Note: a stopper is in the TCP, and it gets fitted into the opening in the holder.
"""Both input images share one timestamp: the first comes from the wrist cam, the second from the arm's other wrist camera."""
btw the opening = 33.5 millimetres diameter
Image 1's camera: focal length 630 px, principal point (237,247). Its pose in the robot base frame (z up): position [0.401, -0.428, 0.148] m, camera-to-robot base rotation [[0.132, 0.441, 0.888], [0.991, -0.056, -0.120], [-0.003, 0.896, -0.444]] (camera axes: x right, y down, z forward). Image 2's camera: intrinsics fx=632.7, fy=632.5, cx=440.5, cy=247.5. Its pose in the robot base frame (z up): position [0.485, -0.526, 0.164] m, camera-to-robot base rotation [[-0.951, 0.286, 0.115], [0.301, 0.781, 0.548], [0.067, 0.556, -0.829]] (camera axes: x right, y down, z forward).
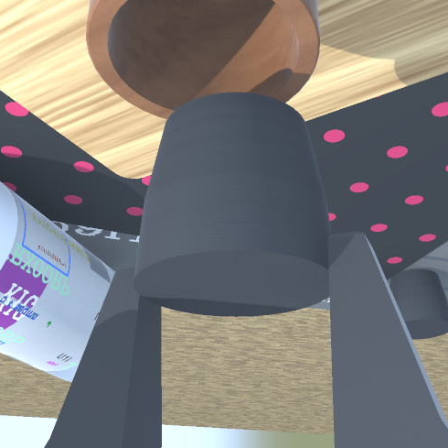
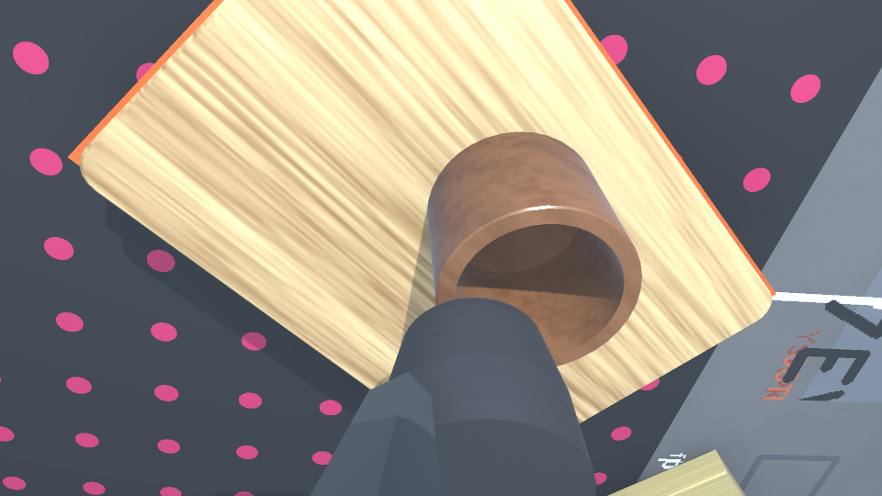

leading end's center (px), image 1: (235,135)
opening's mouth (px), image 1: (203,54)
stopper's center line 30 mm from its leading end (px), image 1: (235,283)
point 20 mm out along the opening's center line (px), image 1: (200,148)
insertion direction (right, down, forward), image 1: [0.00, -0.90, 0.44]
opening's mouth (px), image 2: (539,296)
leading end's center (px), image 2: (472,352)
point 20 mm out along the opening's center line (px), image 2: (562,369)
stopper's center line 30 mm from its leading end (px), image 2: (480,489)
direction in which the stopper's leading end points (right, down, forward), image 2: [0.00, -0.57, 0.82]
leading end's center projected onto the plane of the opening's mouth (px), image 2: (468,331)
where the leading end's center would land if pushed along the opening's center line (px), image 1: (235,109)
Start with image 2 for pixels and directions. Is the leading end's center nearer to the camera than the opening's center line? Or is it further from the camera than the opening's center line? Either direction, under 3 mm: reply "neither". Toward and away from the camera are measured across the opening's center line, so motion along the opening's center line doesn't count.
further
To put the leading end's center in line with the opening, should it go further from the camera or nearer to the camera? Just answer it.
nearer
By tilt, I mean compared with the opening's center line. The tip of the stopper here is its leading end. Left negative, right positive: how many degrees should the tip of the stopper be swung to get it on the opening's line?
-4°
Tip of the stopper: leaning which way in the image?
Right
